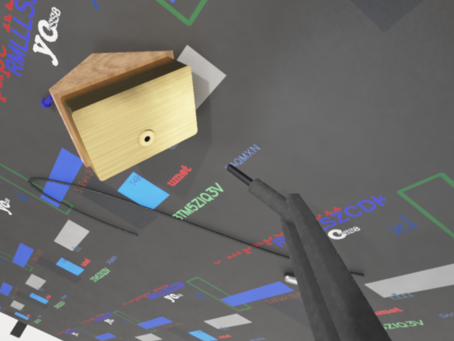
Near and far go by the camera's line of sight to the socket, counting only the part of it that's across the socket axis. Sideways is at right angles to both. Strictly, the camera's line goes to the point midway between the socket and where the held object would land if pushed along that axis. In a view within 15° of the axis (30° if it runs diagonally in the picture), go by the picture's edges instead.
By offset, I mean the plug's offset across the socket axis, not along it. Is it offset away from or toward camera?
Away
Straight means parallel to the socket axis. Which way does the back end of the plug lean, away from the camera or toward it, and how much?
Away from the camera, 4 degrees.
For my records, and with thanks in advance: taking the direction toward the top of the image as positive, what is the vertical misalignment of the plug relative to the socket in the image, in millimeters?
+18.3 mm
